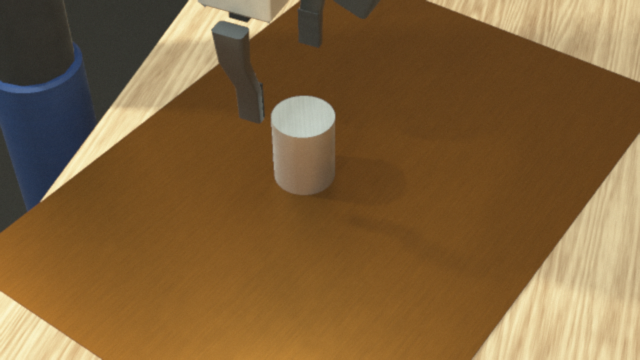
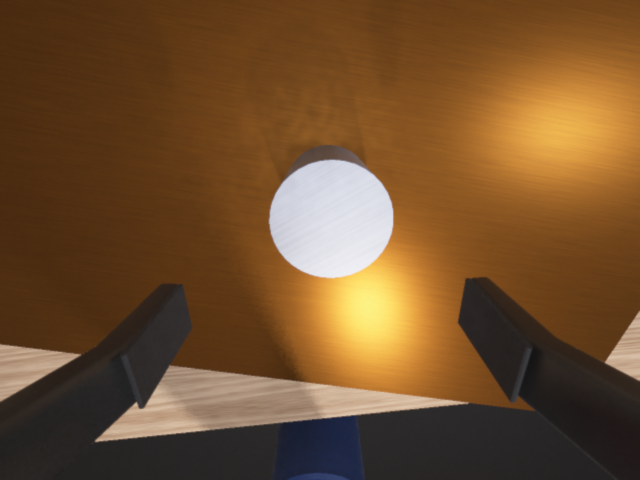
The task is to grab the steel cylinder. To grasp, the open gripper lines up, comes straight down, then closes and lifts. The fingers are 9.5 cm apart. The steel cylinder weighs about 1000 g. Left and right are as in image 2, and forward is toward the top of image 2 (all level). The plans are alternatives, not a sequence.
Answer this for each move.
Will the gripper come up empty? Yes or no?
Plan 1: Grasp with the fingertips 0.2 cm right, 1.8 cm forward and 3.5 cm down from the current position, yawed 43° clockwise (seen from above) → No
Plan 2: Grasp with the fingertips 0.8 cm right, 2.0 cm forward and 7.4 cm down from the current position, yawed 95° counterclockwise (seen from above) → No
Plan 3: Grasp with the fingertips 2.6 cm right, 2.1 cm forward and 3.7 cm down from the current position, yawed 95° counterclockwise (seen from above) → Yes
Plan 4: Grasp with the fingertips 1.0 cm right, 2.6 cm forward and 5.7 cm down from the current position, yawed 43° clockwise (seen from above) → No
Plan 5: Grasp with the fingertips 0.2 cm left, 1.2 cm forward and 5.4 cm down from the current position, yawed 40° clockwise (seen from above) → No
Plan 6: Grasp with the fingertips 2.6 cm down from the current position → Yes
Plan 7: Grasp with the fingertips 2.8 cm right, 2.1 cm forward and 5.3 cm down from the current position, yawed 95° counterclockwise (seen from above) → Yes
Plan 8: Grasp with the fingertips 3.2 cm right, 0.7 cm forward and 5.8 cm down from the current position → Yes
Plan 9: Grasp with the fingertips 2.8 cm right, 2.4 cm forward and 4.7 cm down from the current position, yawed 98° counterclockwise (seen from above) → Yes
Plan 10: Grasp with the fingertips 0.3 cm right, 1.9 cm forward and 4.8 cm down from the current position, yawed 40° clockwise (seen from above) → No
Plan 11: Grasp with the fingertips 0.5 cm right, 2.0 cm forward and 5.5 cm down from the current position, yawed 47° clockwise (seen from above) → No
